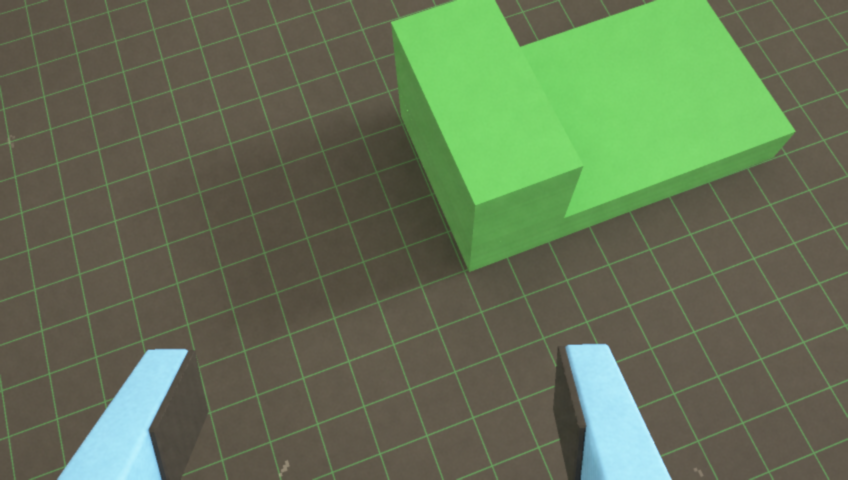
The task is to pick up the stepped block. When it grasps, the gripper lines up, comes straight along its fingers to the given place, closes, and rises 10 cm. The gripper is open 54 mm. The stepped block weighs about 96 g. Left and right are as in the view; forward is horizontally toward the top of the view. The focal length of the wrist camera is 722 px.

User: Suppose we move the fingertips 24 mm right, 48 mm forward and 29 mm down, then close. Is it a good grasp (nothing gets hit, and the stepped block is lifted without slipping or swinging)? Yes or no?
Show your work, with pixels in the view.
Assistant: Open fingertips: [382, 183] and [634, 178]
Their height above the table: 44 mm
Way in: clear.
The fingers overlap it by 2 mm from their tips.
They meet a corner or a slope.
That's too steep for friction to hold.
Answer: No

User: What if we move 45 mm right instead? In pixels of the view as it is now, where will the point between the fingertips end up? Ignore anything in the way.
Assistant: [671, 378]

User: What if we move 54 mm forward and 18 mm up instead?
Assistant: [376, 17]

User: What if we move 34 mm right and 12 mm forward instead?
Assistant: [597, 303]

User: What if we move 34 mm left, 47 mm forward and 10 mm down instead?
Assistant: [208, 146]

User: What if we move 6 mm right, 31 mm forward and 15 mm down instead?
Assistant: [419, 231]

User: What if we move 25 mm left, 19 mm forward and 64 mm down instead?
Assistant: [301, 354]

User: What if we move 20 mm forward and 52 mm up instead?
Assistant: [335, 64]
